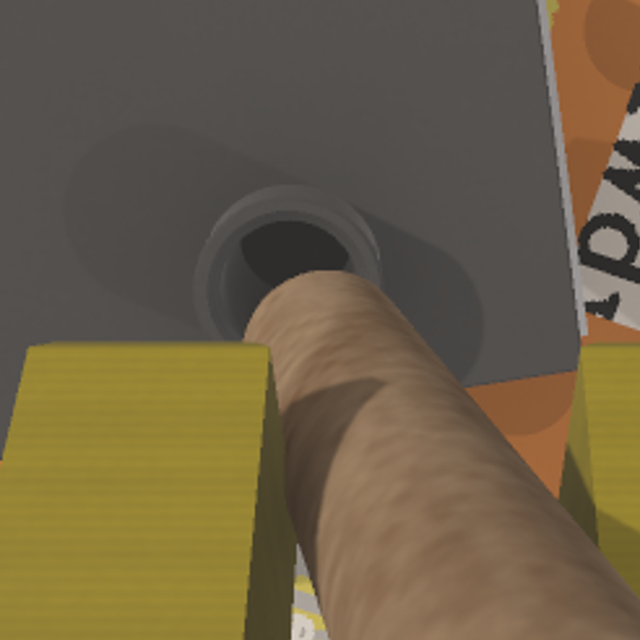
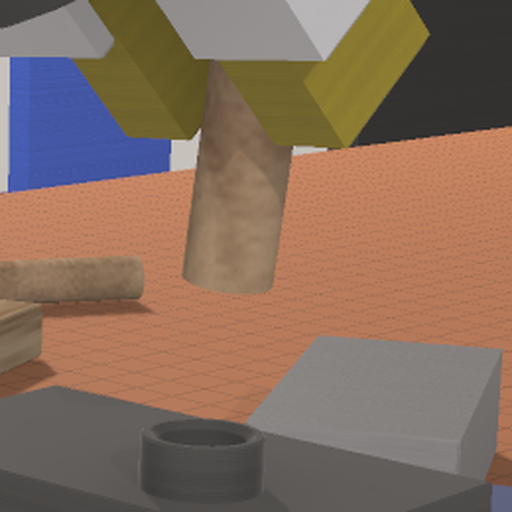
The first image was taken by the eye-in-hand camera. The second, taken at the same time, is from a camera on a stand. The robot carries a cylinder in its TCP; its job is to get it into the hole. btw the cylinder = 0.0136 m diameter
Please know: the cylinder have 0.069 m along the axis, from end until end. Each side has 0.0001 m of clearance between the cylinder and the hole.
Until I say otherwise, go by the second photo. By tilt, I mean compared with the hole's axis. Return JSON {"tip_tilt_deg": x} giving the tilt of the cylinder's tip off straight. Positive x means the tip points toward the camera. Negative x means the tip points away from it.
{"tip_tilt_deg": -7}
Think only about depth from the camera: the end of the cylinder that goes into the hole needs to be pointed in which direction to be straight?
Toward the camera
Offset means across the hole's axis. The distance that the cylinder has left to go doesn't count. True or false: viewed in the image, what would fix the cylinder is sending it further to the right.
False
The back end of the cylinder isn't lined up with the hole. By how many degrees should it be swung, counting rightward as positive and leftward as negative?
-6°
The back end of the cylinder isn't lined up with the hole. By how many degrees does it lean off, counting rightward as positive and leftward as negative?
+6°
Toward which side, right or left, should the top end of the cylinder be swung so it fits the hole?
left
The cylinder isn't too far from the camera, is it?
No, it isn't.
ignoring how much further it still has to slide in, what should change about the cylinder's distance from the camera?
make it farther
